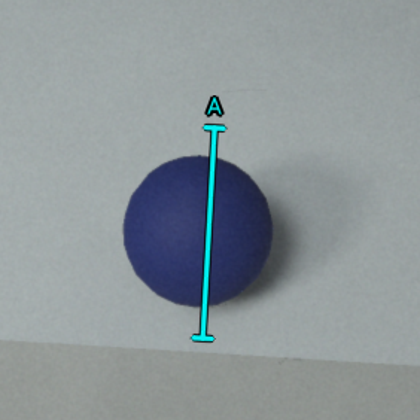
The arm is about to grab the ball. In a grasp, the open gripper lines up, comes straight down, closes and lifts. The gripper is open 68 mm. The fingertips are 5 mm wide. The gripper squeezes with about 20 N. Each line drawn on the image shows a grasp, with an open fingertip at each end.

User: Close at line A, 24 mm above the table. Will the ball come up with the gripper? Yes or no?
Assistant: Yes
